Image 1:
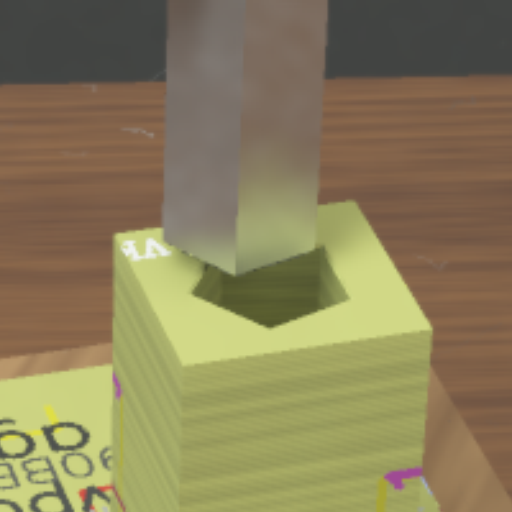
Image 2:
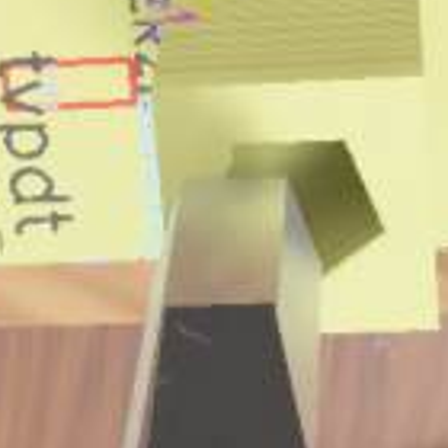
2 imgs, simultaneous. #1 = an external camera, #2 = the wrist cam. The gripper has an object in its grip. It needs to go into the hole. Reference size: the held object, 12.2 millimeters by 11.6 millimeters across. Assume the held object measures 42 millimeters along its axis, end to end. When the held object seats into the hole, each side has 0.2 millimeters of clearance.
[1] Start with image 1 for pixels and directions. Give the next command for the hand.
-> Twist the object 2° counterclockwise, as seen from its tail end. Shift the object 2.6 mm right and 3.7 mm closer to the camera. Then guide it straight in.
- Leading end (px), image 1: (239, 240)
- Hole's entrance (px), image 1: (271, 280)
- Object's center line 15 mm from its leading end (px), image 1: (246, 75)
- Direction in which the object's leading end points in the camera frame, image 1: [-0.01, 0.74, 0.67]
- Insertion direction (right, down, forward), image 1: [-0.01, 0.74, 0.67]
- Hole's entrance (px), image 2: (295, 210)
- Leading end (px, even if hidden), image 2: (238, 237)
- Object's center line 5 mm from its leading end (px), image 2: (234, 269)
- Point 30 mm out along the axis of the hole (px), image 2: (282, 431)
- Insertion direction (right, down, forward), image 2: [0.13, -0.32, 0.94]
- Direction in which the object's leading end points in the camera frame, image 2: [0.13, -0.32, 0.94]
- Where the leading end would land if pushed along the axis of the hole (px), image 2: (238, 229)
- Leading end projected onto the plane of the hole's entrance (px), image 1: (239, 255)
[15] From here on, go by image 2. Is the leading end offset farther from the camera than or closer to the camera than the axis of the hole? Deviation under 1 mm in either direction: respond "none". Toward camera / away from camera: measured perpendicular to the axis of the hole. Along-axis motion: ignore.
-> Farther
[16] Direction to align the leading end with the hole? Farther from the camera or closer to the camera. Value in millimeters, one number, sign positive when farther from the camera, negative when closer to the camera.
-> -2.0
